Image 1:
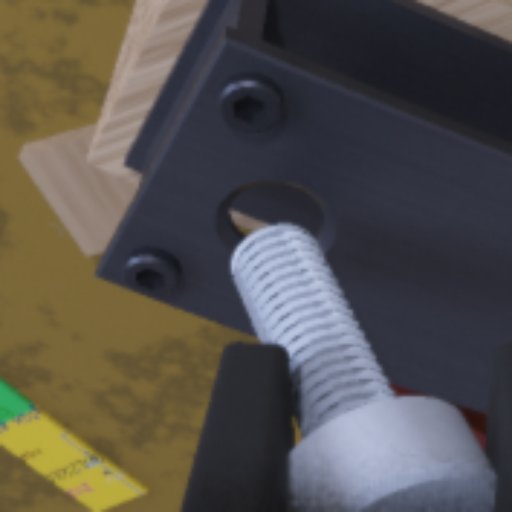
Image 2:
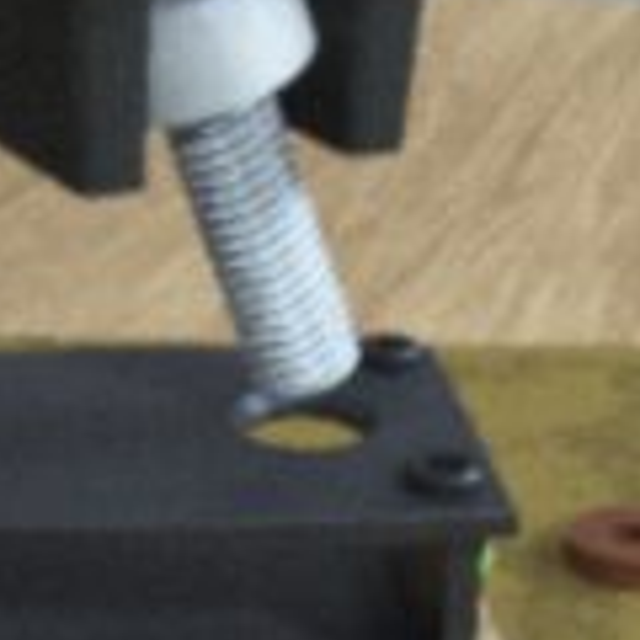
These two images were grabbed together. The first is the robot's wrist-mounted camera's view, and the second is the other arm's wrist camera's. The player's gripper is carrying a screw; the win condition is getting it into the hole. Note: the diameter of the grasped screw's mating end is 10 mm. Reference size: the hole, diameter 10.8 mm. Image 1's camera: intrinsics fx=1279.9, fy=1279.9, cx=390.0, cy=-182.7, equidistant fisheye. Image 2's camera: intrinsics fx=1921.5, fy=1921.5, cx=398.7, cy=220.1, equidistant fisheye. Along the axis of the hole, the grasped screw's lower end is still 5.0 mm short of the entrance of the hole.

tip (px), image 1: (273, 256)
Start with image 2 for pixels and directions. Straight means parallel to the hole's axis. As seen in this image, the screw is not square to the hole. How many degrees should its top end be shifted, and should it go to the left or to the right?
18 degrees, to the right
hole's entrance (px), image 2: (304, 416)
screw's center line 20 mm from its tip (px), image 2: (239, 176)
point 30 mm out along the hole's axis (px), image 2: (315, 93)
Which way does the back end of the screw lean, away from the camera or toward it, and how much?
Toward the camera, 12 degrees.
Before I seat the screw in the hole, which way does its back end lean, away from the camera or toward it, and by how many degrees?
Toward the camera, by 12 degrees.
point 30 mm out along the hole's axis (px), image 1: (253, 435)
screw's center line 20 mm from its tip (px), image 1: (335, 387)
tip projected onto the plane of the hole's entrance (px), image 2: (304, 417)
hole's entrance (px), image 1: (275, 226)
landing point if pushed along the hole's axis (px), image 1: (276, 225)
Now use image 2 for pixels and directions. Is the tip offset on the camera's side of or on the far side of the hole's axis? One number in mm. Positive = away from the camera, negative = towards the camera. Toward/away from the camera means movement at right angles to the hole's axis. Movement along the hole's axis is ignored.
-0.1
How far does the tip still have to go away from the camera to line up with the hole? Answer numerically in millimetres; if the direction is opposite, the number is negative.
0.1
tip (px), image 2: (306, 366)
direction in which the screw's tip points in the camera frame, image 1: [-0.37, -0.39, 0.84]
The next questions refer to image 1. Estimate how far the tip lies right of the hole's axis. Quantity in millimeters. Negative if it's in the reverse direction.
0.1
